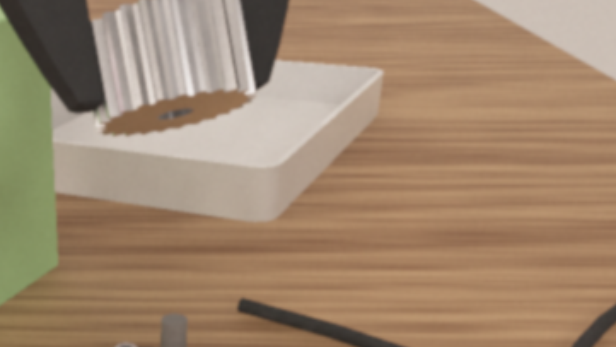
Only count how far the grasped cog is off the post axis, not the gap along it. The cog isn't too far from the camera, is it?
Yes, it is.
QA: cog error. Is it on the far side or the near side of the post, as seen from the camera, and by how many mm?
Far side, 2.3 mm
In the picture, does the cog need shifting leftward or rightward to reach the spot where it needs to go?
It needs shifting rightward.
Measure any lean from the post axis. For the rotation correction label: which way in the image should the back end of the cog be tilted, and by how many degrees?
Right, 12°
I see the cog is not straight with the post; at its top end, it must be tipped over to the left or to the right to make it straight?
It must be tipped to the right.
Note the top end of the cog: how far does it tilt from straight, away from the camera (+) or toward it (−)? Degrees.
25°
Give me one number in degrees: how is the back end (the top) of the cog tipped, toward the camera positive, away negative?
-25°
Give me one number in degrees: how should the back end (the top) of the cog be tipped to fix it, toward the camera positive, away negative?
+25°
